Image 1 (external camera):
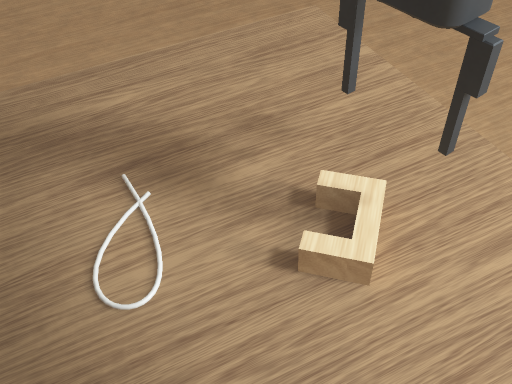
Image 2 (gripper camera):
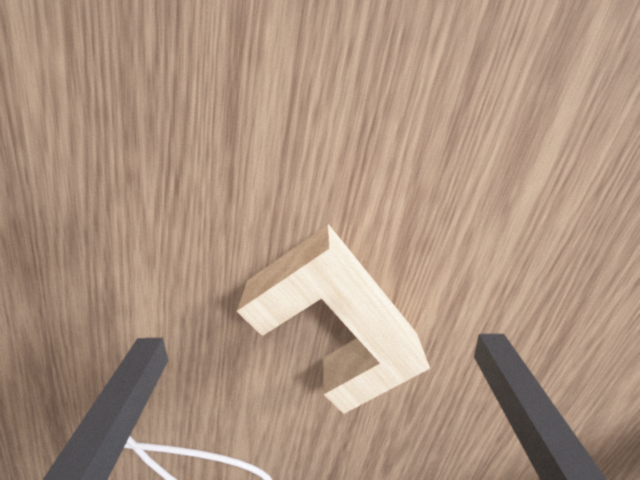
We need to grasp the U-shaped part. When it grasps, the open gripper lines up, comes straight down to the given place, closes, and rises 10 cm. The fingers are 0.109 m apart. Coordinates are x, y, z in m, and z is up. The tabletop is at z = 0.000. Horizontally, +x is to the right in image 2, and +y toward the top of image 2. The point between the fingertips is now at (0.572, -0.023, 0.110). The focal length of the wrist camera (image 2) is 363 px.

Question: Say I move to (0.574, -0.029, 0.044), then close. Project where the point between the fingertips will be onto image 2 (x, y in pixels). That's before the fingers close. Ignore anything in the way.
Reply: (322, 267)

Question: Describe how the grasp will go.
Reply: The fingers miss it, and close on air.

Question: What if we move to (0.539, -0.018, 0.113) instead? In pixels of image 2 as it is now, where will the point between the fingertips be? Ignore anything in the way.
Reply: (223, 340)

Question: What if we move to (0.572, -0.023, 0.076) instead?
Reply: (320, 292)

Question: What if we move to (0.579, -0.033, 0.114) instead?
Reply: (339, 374)

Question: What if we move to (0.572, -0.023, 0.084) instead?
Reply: (320, 304)

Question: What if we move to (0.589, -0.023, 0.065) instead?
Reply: (356, 279)

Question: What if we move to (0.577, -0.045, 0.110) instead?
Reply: (332, 392)

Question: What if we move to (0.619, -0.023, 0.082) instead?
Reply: (429, 300)

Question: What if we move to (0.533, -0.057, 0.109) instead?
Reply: (220, 412)
